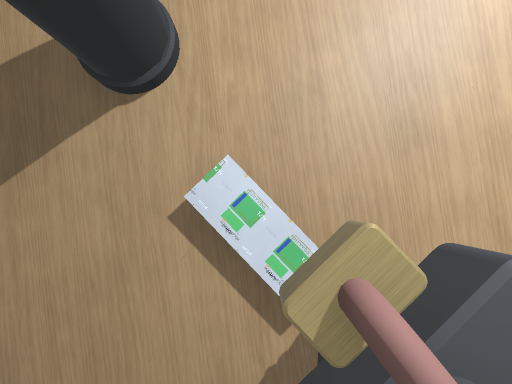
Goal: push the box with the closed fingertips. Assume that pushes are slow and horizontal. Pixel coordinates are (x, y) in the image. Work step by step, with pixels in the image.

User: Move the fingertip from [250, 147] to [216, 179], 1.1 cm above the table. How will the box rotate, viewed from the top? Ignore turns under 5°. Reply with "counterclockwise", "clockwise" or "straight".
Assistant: Center of mass: [263, 234]
Looking along the push, its line passes 6.4 cm right of the center of mass.
Pushing on the right turns it counterclockwise.
Answer: counterclockwise
